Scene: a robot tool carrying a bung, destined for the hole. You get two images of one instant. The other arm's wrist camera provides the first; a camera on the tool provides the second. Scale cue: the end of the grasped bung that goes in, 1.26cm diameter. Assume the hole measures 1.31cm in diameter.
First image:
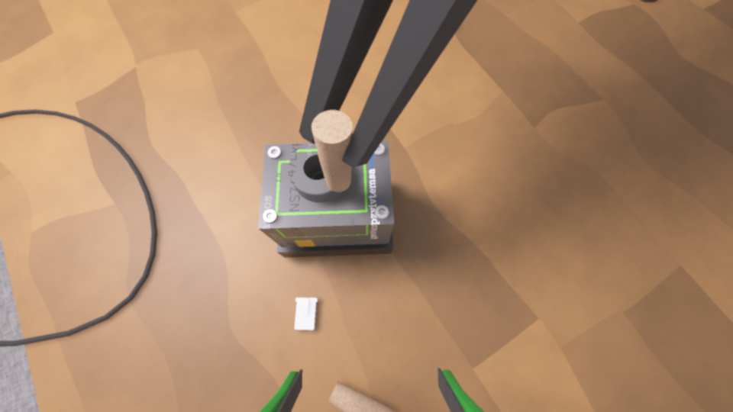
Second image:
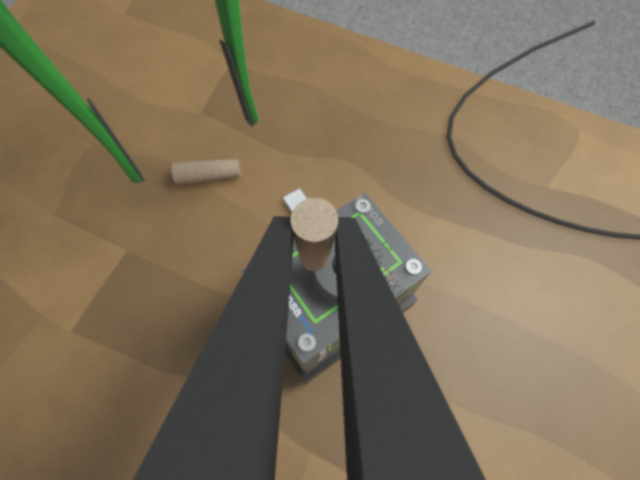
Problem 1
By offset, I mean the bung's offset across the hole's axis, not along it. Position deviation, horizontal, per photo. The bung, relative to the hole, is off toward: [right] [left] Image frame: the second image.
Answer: Left

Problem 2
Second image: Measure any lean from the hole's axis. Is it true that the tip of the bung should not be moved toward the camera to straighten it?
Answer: No
